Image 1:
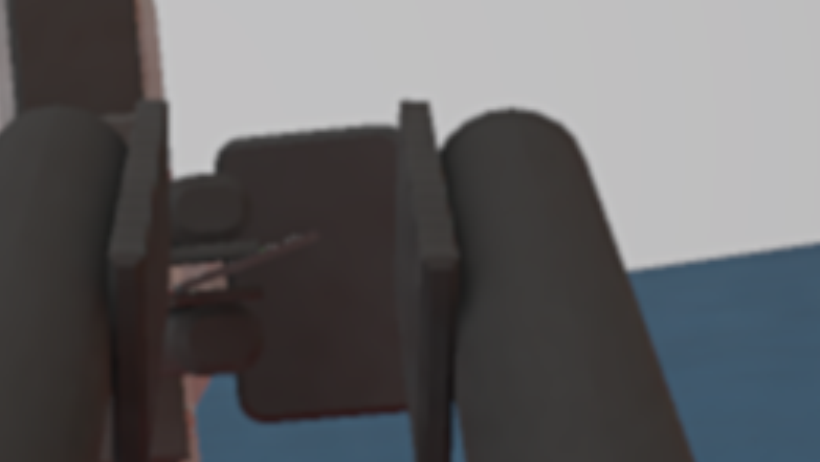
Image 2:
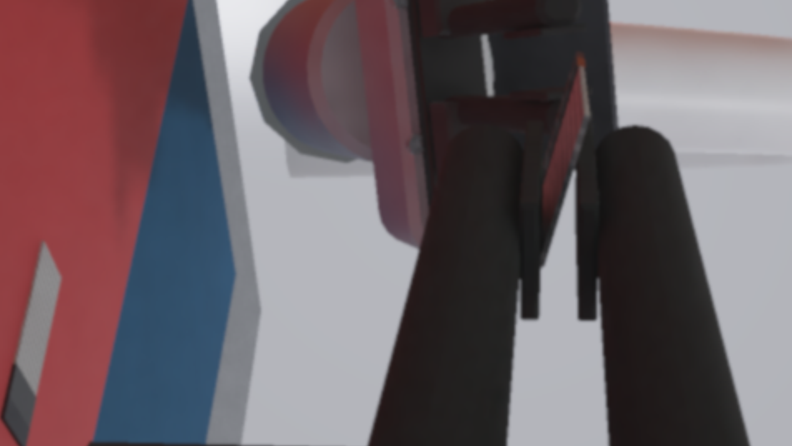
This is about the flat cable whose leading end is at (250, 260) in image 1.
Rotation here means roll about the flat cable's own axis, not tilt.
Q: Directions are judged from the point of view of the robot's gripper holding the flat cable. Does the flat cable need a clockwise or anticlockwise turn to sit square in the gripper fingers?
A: Anticlockwise
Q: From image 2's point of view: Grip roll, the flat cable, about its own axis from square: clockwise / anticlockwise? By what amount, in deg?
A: 16° clockwise
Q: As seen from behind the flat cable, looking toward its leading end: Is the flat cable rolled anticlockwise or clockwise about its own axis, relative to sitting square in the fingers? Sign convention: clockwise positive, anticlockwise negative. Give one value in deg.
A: 16
